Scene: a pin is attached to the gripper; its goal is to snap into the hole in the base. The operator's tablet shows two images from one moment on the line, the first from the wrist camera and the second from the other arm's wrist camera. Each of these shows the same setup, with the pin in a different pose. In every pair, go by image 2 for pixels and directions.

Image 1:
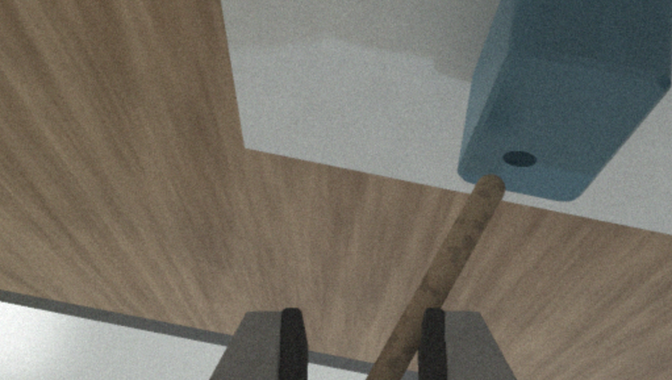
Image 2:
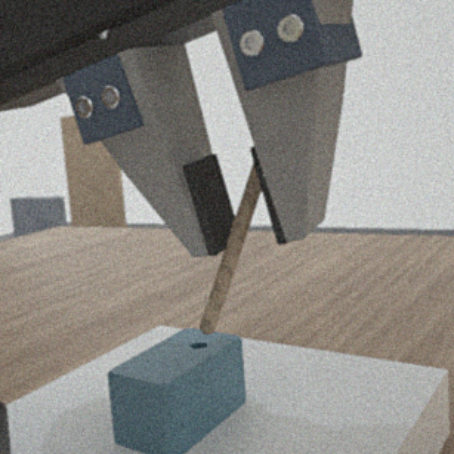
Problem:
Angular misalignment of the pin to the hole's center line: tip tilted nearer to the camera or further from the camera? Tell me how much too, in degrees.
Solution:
Further, 1 degree
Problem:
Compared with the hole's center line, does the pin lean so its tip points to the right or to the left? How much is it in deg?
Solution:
Left, 22 degrees
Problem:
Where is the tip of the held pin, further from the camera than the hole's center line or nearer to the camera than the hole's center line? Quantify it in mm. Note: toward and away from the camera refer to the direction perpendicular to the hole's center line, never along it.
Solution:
Nearer, 2.3 mm
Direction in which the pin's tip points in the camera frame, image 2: [-0.28, 0.94, 0.17]
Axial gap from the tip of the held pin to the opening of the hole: 3.8 mm

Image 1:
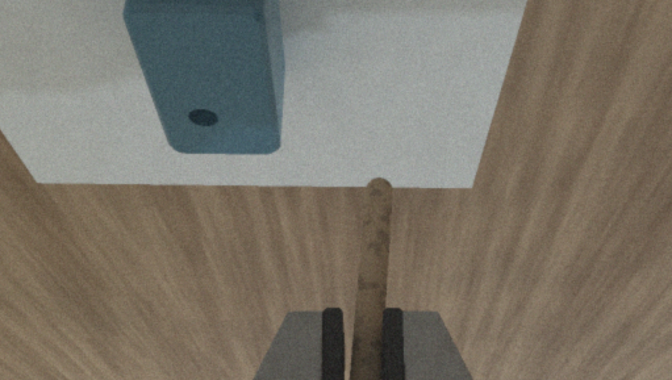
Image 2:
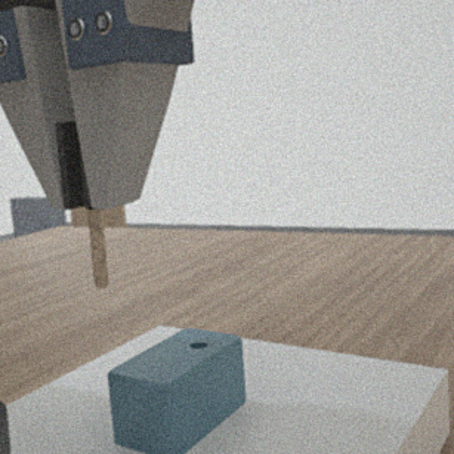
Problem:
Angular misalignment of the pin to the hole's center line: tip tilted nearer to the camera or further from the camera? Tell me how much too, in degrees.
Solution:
Further, 5 degrees
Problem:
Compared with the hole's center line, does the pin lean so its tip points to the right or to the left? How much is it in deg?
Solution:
Left, 1 degree
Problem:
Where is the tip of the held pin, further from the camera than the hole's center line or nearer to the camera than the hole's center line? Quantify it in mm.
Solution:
Further, 14.3 mm
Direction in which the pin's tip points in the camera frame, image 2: [0.07, 0.97, 0.23]
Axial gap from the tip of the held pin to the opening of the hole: 13.4 mm

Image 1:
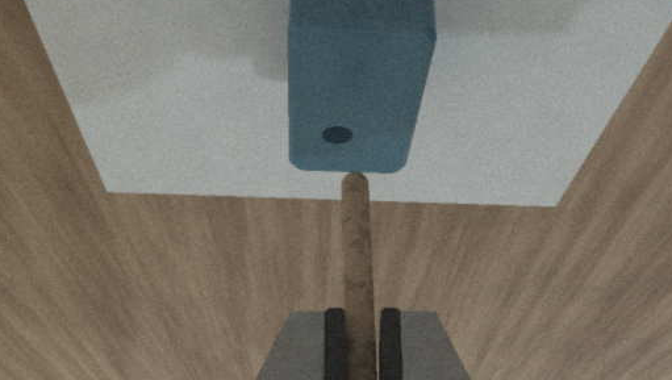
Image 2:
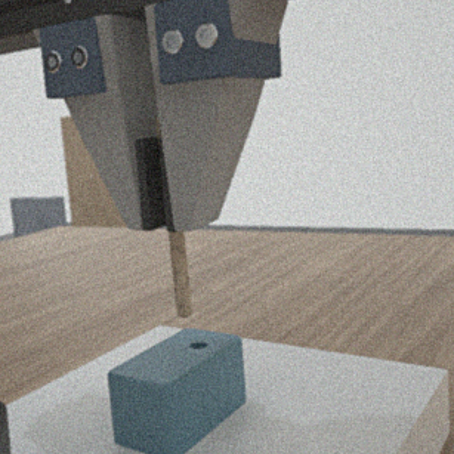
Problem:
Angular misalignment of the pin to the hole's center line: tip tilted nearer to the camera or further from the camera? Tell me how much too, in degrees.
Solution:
Nearer, 1 degree
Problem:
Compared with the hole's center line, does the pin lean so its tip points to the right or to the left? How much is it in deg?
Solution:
Right, 1 degree
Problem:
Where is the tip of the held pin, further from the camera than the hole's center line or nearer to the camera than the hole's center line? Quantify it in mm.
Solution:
Further, 0.3 mm
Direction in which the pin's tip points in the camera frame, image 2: [0.11, 0.99, 0.12]
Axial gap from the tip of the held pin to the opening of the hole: 7.5 mm

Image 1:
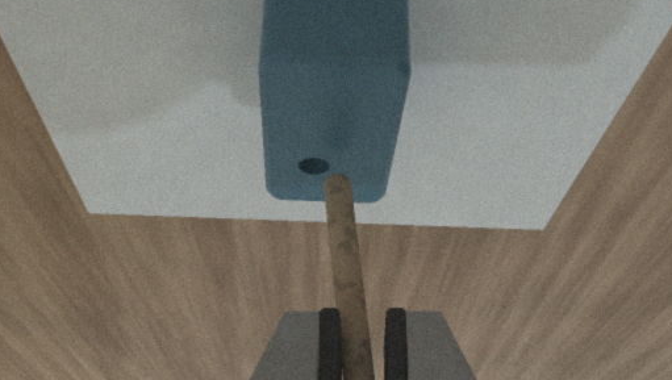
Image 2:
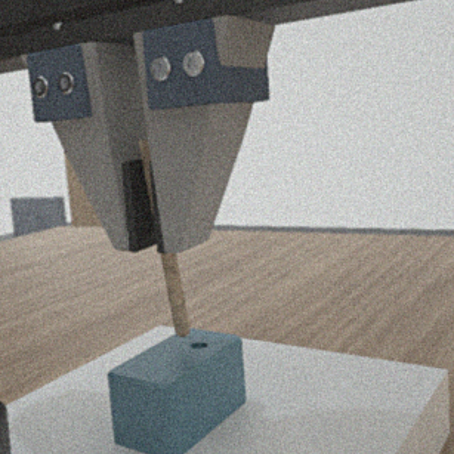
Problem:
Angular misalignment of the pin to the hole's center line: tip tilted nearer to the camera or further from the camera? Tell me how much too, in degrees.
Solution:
Nearer, 3 degrees
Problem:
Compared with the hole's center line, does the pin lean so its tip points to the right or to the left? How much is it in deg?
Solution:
Right, 6 degrees
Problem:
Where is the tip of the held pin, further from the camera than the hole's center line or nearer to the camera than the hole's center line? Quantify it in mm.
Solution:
Further, 0.6 mm
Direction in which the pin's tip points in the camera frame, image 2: [0.19, 0.98, 0.08]
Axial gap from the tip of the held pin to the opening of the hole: 2.3 mm

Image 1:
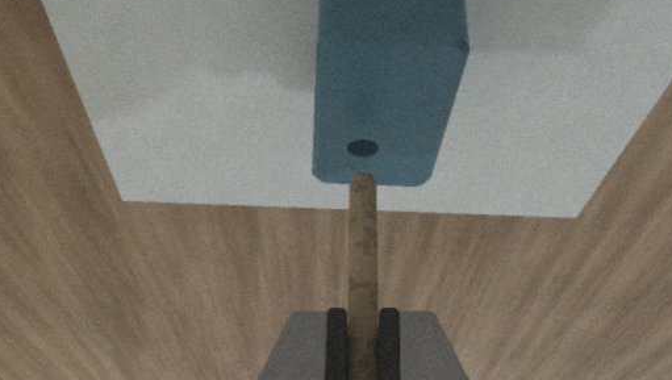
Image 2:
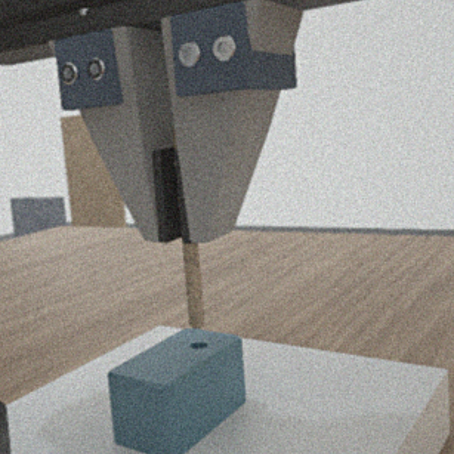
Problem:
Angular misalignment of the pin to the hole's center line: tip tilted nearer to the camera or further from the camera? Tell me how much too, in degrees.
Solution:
0 degrees
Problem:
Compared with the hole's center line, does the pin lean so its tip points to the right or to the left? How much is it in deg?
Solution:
0 degrees
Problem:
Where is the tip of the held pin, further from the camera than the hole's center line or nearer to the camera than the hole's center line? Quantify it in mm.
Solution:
0.0 mm
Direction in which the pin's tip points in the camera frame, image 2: [0.09, 0.99, 0.13]
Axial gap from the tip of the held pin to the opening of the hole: 4.4 mm

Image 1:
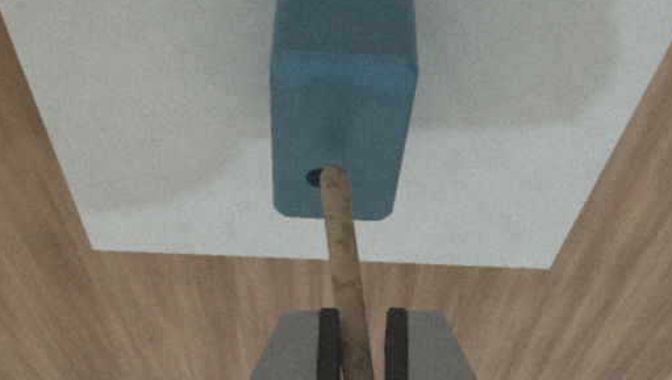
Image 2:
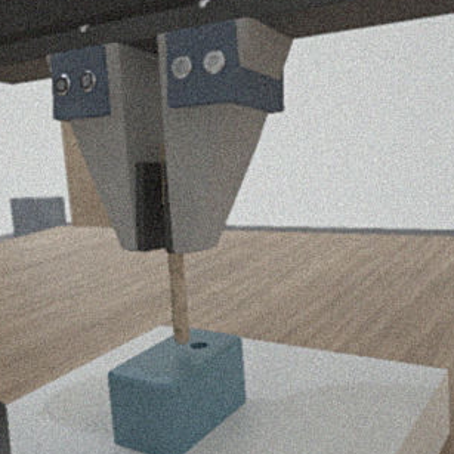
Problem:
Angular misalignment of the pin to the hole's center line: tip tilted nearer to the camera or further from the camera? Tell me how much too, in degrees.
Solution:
Nearer, 15 degrees
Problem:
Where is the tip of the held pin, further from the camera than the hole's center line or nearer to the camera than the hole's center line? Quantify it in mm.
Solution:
Nearer, 3.4 mm
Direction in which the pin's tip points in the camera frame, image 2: [0.07, 0.99, -0.12]
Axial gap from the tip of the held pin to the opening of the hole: 1.8 mm
